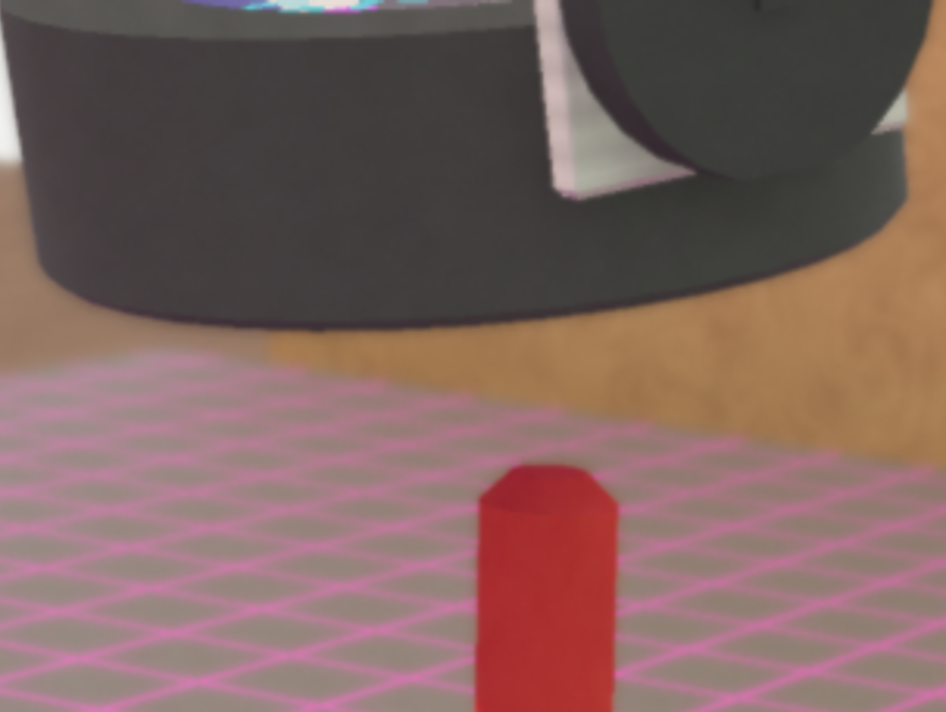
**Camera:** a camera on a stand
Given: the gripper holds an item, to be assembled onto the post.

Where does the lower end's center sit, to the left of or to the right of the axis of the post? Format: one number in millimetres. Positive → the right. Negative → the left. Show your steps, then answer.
Lower end at [481, 231], post at [549, 470]
Gap along the axis ≈ 13.7 mm
Pushed straight on, it lands at [477, 476]
Its miss has a component of 71.6 px to the left
Scale that way ≈ 17.93 px/mm
Offset = 71.6 / 17.93 = 4.0 mm
Answer: -4.0
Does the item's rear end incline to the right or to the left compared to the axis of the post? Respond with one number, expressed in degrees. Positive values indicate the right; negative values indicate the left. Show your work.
Lower end at [481, 231]
10 mm back along its center line: [460, 48]
If it were straight, that would be at [484, 46]
The difference has a component of 23.9 px to the left
At about 18.77 px/mm, that's 23.9 / 18.77 = 1.3 mm
Its rear end leans asin(1.3 / 10) = 7° that way, so its lower end points to the right
Answer: -7
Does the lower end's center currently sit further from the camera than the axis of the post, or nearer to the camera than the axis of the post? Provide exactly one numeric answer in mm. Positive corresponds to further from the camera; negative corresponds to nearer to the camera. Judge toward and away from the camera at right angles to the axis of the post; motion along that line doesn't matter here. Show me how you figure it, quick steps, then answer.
Lower end at [481, 231], post at [549, 470]
Gap along the axis ≈ 13.7 mm
Pushed straight on, it lands at [477, 476]
Its miss has a component of 8.7 px nearer to the camera
Scale that way ≈ 3.38 px/mm
Offset = 8.7 / 3.38 = 2.6 mm
Answer: -2.6
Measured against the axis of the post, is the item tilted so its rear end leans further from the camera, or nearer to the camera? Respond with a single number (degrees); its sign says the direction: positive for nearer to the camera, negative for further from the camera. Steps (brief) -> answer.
If it were straight, the item would be seen about 82° from end-on
It's seen about 78° from end-on
Its rear end leans 82 - 78 = 4° nearer to the camera, so its lower end points further from the camera
Answer: 4
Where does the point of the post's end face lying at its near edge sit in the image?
[549, 477]
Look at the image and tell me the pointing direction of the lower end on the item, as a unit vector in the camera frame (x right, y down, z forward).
[0.04, 0.92, 0.39]
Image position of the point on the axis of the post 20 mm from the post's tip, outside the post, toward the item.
[557, 114]
